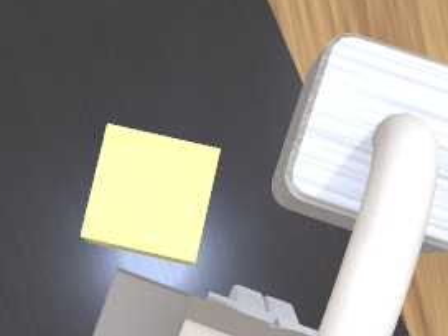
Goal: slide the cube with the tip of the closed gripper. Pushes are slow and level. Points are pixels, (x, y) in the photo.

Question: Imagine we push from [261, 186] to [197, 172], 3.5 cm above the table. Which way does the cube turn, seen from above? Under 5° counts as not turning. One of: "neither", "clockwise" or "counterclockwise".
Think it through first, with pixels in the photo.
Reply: In the photo, it goes mostly left.
The center of mass is at [151, 198].
The push's line passes above the center of mass.
Pushing left, above the center of mass, turns it counterclockwise.
Answer: counterclockwise
